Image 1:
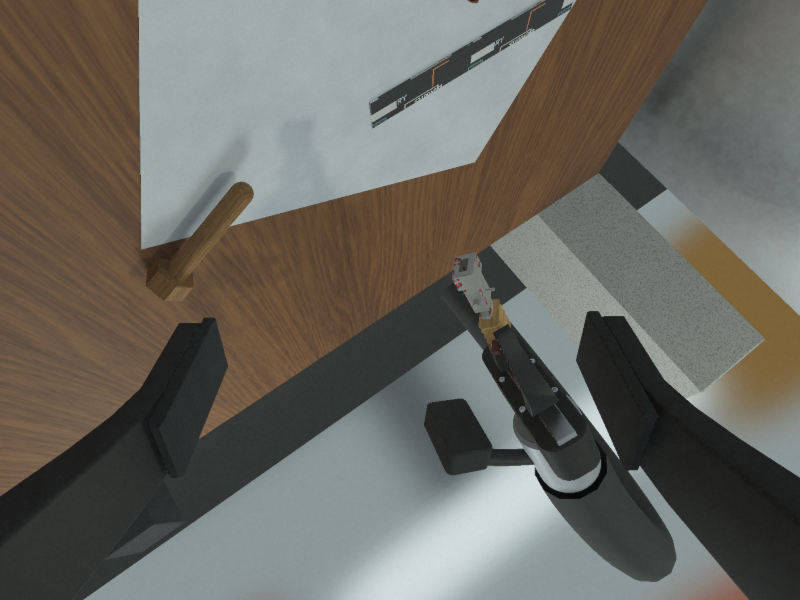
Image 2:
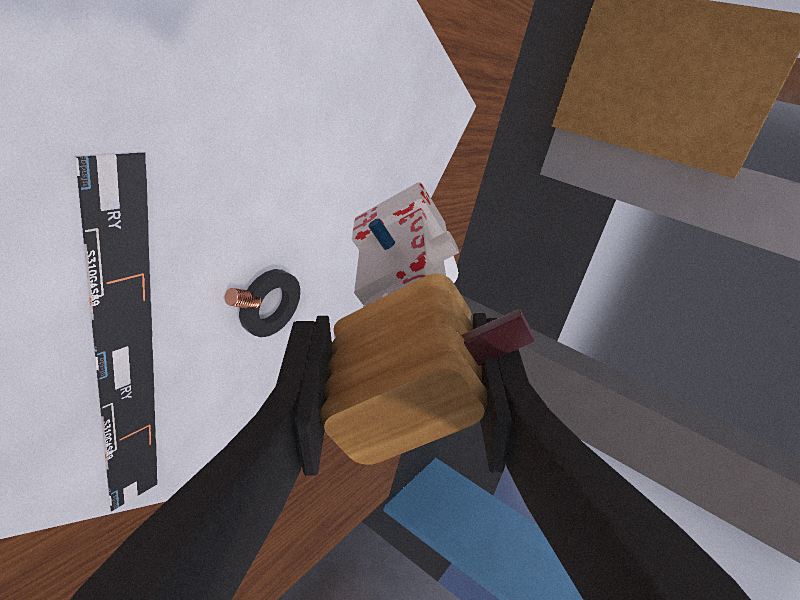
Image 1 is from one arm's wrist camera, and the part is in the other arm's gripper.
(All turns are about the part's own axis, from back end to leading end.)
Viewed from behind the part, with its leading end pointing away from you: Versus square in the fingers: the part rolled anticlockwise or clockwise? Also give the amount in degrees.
30 degrees anticlockwise
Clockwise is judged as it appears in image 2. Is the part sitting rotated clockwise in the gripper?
No
